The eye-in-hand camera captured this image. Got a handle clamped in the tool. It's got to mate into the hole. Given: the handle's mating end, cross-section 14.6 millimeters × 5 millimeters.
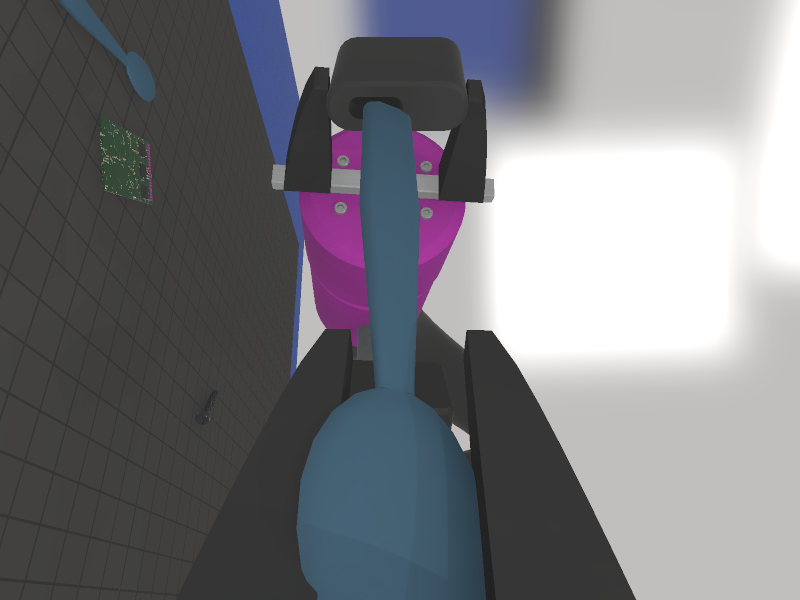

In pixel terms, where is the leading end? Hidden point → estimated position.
[387, 109]
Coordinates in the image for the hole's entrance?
[375, 108]
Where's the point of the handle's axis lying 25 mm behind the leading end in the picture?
[388, 152]
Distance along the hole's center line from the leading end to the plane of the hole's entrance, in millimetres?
1 mm
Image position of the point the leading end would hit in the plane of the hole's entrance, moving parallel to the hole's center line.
[387, 108]
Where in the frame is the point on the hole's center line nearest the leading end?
[375, 108]
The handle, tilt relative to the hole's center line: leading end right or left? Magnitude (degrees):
3 degrees left
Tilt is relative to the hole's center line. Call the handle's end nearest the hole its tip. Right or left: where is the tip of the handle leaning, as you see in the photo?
left
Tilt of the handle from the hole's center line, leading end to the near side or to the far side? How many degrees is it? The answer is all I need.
1 degree to the far side
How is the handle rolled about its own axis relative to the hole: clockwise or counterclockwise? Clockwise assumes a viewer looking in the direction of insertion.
clockwise
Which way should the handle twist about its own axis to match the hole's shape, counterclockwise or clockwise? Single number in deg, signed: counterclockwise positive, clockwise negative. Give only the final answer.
23
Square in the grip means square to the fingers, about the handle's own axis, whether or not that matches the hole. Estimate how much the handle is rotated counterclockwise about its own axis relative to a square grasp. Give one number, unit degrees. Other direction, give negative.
-23
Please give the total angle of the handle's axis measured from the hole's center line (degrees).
3
